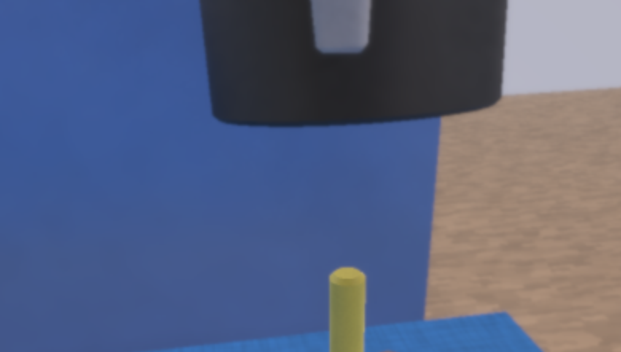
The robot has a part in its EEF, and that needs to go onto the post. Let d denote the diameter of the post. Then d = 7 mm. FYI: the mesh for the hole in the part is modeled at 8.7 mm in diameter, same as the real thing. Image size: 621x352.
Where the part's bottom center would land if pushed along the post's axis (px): (350, 281)
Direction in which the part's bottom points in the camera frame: [0.07, 0.92, 0.39]
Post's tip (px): (347, 273)
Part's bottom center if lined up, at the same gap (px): (349, 104)
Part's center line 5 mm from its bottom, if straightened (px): (353, 75)
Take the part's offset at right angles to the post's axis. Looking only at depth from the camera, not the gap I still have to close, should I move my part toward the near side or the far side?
Toward the far side.
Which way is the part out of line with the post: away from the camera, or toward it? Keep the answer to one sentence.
It is out of line toward the camera.
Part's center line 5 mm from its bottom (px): (352, 75)
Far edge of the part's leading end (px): (353, 97)
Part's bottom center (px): (353, 108)
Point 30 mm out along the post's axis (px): (349, 110)
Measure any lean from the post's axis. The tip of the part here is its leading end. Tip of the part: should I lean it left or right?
Left.
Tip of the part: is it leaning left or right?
Right.
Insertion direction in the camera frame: [0.03, 0.86, 0.50]
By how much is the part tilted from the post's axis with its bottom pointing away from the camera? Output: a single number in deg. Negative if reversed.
-6.7
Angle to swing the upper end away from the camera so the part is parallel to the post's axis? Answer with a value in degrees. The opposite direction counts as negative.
-6.7
